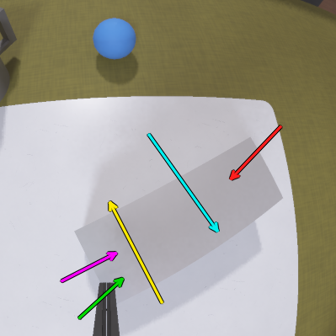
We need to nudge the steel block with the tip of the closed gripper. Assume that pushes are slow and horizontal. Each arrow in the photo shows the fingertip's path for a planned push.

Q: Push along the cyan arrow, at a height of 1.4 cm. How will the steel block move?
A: It slides, and turns clockwise by about 40° (seen from above).
